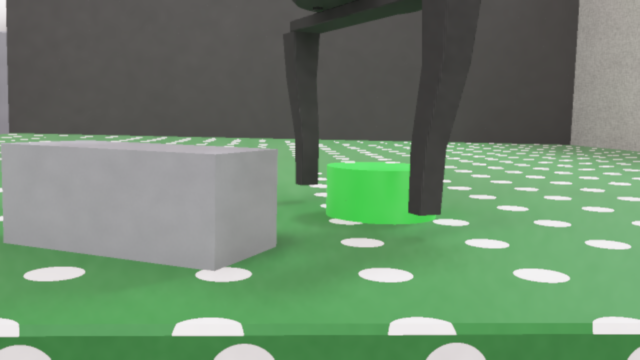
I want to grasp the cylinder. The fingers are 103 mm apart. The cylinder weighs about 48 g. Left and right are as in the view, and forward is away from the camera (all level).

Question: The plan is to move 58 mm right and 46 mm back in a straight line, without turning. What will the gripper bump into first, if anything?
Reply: The cylinder
